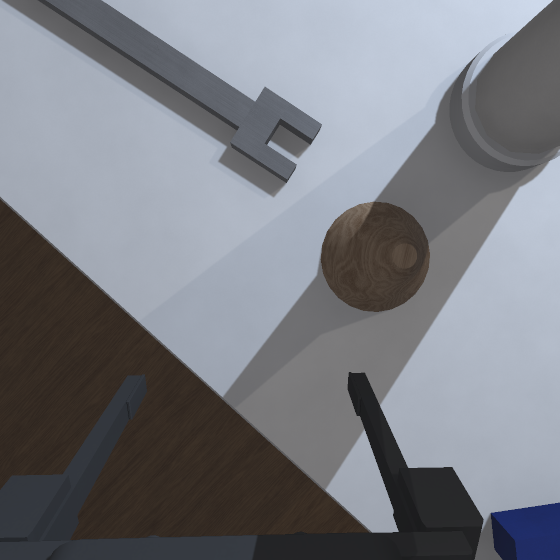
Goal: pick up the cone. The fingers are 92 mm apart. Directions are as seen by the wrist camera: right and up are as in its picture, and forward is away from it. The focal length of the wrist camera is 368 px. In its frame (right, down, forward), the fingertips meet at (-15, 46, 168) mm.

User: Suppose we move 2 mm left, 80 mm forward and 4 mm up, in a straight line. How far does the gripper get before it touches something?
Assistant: All the way

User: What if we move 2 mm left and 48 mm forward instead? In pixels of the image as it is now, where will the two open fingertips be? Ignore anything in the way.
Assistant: (173, 360) and (330, 358)

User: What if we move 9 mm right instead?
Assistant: (166, 382) and (367, 380)
